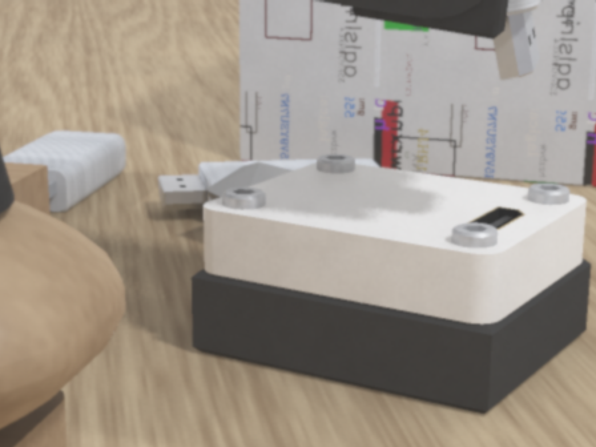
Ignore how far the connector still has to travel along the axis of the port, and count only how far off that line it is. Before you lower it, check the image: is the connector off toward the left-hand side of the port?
No
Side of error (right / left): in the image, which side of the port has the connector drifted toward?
Right
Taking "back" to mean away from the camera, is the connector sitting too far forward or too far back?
too far forward
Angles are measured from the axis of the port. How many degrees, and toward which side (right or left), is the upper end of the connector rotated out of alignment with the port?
13.3° to the left
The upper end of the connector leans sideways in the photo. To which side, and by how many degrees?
Left, 13.3°
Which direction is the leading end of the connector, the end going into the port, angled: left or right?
right
